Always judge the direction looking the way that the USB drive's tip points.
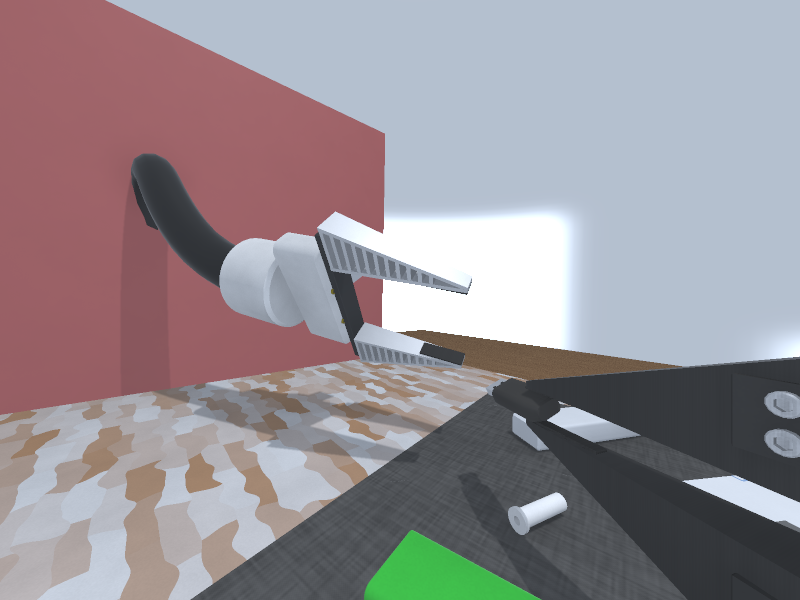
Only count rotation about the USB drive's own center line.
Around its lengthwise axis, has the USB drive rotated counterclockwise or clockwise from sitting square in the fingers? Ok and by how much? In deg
26° counterclockwise
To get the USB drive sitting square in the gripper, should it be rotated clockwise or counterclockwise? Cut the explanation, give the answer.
clockwise
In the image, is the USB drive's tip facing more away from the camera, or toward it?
away
